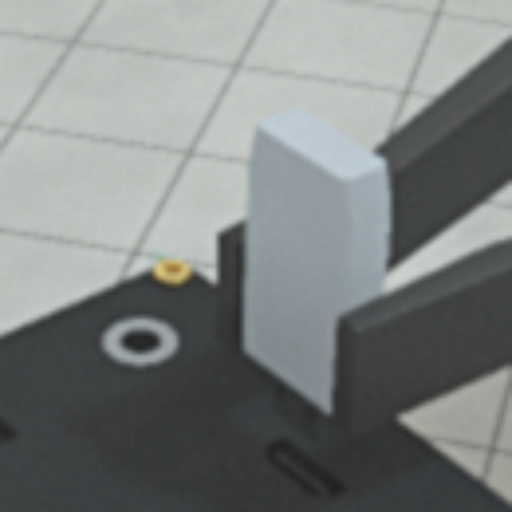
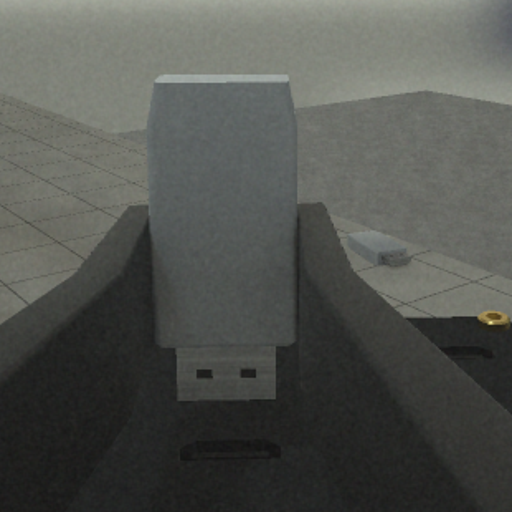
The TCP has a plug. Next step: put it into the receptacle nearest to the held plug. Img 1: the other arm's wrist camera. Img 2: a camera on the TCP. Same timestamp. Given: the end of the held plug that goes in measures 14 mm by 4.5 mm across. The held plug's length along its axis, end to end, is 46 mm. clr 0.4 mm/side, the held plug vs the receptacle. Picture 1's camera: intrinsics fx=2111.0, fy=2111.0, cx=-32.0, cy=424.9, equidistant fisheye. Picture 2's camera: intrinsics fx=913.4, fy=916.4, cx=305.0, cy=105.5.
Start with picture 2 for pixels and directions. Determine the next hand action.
It's lined up and straight, so slide it straight in.
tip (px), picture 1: (306, 423)
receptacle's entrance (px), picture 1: (302, 469)
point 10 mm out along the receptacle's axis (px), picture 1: (305, 415)
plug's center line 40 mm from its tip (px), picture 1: (318, 182)
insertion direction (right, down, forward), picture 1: [0.05, 0.77, 0.63]
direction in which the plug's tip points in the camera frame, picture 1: [0.06, 0.78, 0.63]
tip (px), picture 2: (227, 394)
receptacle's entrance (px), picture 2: (230, 449)
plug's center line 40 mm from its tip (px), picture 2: (223, 122)
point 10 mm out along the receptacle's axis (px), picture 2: (228, 385)
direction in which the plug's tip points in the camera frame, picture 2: [0.00, 0.98, 0.18]
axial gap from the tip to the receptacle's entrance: 8.7 mm
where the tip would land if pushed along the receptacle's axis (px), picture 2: (228, 449)
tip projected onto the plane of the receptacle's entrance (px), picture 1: (303, 470)
